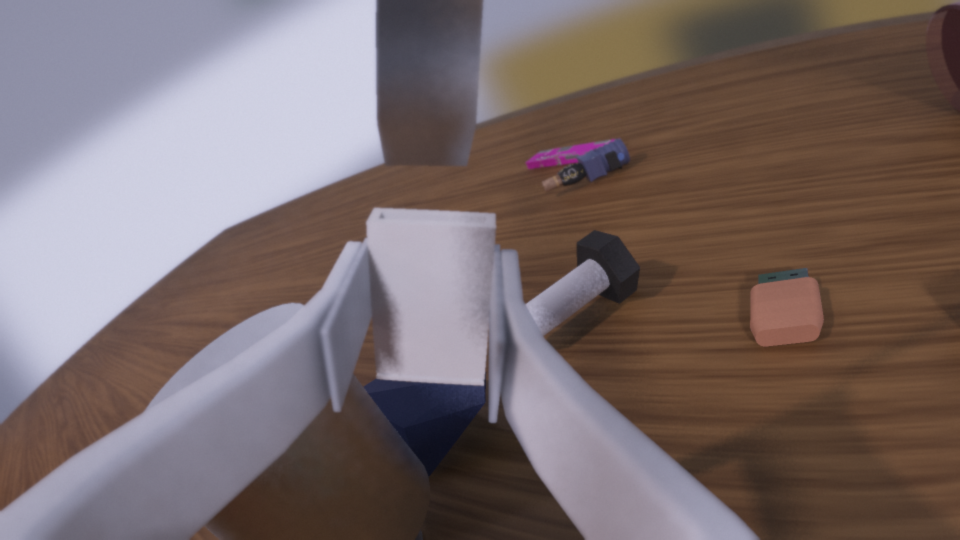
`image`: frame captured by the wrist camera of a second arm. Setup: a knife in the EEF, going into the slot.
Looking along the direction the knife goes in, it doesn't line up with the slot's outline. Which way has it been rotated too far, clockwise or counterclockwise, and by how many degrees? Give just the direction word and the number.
counterclockwise 6
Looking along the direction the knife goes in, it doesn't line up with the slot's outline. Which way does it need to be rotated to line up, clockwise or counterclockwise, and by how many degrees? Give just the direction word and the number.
clockwise 6
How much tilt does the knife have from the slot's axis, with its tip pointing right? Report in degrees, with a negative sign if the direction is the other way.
0
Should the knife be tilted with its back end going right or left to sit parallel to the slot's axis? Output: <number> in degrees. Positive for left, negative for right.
0
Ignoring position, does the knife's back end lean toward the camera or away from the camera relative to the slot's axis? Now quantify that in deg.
5 degrees toward
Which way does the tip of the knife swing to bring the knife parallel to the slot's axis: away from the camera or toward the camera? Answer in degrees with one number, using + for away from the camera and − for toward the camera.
-5
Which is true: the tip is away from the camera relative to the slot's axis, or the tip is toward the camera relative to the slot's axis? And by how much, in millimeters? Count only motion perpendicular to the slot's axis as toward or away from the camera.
6 mm away
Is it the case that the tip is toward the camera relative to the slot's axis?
no
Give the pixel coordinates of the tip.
(425, 164)
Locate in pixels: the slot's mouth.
(432, 217)
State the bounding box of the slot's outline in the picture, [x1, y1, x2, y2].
[378, 211, 485, 223]
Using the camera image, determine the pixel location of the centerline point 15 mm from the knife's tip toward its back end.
(427, 82)
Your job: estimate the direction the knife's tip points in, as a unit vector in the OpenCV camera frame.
[-0.05, 0.83, 0.56]
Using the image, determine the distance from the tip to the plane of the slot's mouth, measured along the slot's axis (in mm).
8
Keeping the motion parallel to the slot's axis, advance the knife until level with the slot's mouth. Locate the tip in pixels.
(425, 205)
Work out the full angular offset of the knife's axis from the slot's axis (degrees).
5
